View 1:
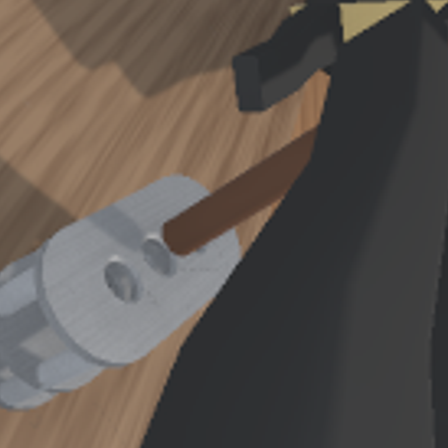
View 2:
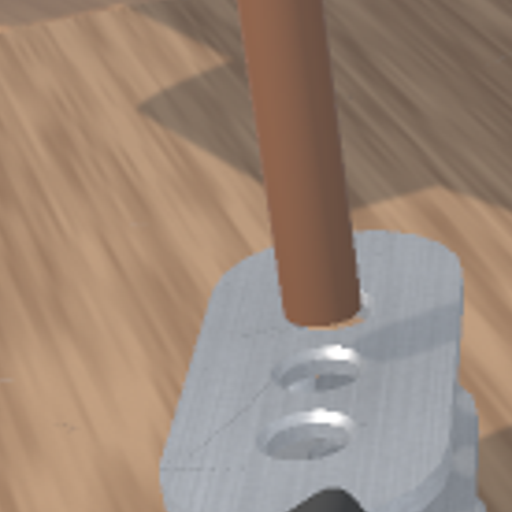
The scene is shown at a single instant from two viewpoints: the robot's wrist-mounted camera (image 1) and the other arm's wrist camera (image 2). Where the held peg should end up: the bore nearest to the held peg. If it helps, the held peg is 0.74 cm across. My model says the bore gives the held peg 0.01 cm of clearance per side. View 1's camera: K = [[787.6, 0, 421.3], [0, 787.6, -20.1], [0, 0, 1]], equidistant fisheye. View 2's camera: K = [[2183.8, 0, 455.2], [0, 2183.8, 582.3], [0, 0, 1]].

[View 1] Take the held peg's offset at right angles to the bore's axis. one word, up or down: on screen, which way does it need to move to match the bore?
down
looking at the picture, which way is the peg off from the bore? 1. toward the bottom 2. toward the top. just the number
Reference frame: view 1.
2
